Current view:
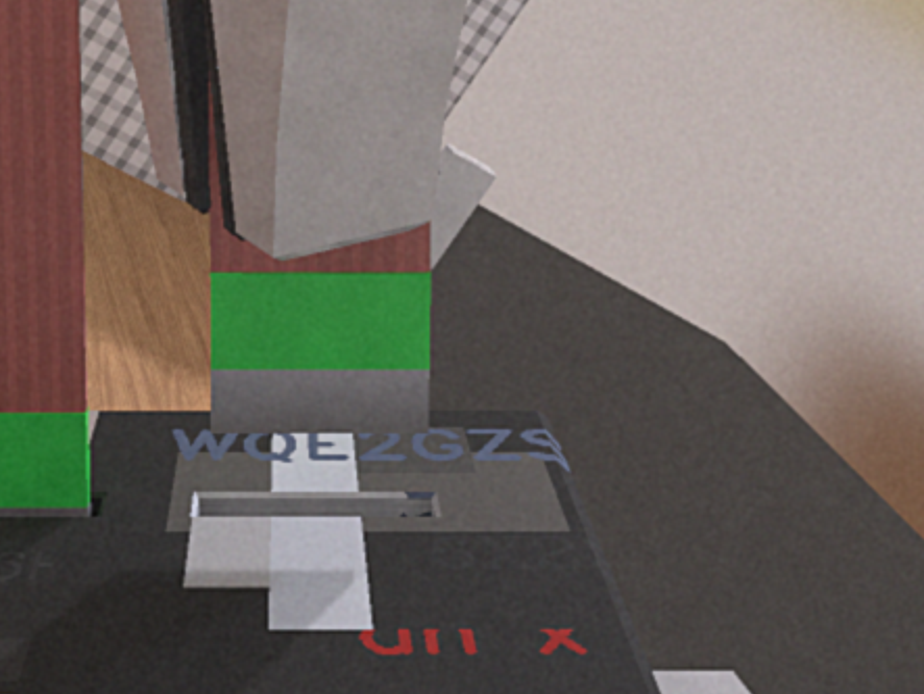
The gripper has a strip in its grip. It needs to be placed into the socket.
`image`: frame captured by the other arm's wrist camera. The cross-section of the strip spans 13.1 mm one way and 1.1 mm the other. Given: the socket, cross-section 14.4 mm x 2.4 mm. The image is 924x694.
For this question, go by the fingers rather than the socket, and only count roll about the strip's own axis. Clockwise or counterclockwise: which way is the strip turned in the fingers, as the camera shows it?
clockwise

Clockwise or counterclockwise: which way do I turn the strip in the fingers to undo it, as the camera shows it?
counterclockwise
